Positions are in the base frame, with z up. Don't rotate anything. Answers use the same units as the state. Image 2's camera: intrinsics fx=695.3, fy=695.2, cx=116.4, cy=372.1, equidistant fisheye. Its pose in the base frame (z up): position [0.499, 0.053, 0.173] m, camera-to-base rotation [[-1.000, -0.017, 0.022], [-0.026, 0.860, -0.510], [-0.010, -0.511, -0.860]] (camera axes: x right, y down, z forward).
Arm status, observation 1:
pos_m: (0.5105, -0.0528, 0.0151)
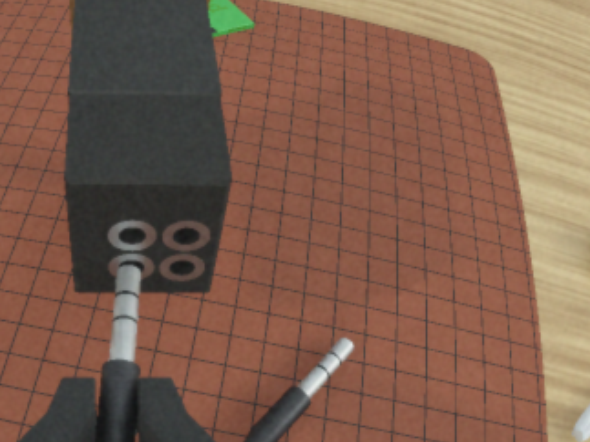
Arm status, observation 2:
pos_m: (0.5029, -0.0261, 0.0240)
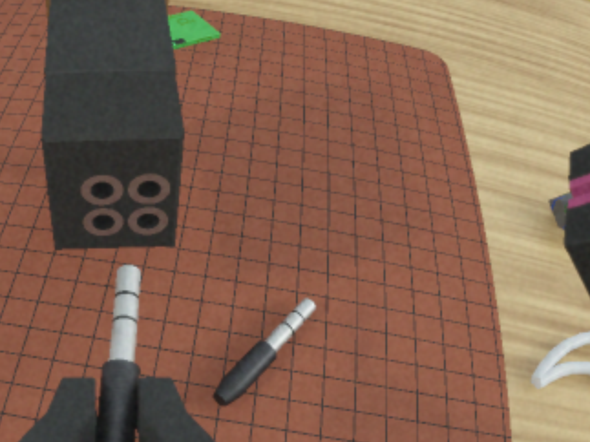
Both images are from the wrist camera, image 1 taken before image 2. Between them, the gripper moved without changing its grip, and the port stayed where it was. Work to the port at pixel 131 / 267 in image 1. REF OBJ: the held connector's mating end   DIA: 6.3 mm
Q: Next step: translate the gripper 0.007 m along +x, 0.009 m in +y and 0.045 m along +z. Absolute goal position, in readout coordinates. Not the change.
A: (0.5099, -0.0171, 0.0690)

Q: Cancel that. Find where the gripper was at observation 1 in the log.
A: (0.5105, -0.0528, 0.0151)
